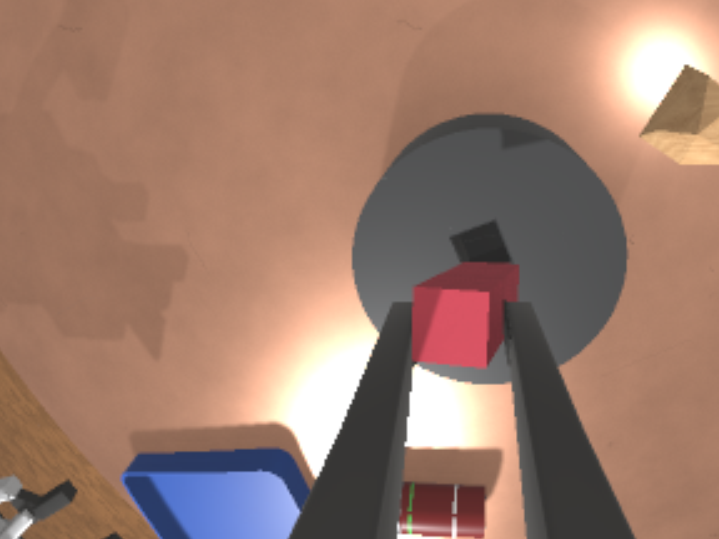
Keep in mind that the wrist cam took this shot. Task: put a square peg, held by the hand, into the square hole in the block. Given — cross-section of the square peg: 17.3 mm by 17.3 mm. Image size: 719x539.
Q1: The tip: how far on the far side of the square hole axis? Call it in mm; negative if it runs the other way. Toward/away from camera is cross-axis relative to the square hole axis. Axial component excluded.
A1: -1.1
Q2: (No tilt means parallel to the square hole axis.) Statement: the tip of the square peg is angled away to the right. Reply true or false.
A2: true
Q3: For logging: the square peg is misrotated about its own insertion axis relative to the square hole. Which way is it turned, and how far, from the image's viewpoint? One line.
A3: clockwise 22 degrees
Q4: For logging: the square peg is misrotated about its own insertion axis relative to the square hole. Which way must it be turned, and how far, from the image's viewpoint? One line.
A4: counterclockwise 22 degrees
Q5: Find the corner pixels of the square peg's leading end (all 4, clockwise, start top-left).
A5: [465, 261], [519, 264], [517, 317], [464, 314]
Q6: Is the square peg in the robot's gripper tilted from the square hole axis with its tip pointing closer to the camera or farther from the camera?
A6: farther
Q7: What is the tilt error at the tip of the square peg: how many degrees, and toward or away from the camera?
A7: 16° away from the camera
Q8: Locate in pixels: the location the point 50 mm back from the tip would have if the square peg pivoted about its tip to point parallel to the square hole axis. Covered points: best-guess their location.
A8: [495, 375]
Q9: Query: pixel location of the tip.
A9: [491, 289]
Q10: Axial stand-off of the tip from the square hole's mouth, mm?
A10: Hard to tell from this far: roughly 25 to 48 mm. A closer look would settle it.
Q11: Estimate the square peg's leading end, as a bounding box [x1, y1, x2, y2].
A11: [464, 261, 519, 317]
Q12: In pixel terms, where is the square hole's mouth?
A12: [481, 249]
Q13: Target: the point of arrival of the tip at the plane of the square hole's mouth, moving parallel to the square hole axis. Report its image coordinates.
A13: [489, 246]
